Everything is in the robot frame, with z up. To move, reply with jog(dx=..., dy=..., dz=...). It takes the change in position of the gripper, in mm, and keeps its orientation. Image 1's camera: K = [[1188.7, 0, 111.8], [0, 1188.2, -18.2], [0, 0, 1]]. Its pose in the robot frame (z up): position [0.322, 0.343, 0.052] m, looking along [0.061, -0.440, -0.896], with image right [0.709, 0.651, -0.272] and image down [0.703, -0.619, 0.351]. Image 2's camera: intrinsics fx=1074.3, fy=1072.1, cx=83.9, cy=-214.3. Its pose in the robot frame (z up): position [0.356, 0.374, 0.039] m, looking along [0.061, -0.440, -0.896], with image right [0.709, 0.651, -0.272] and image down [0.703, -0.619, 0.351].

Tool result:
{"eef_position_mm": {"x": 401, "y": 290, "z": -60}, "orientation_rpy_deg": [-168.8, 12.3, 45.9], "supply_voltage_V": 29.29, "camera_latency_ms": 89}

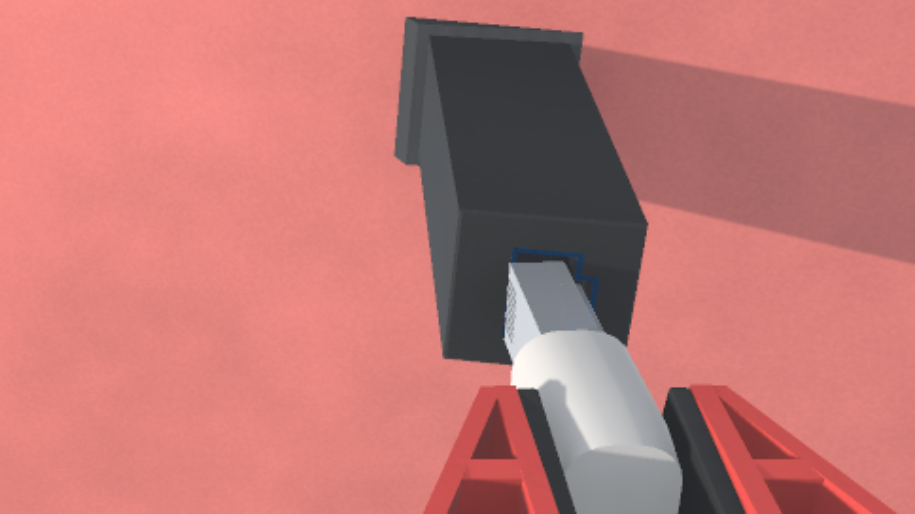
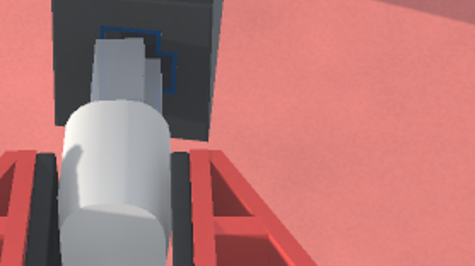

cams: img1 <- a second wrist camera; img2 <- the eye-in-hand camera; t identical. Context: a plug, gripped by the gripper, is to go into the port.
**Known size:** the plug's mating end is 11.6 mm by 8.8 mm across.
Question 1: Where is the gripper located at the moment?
{"x": 401, "y": 290, "z": -60}
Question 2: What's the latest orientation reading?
[-168.8, 12.3, 45.9]
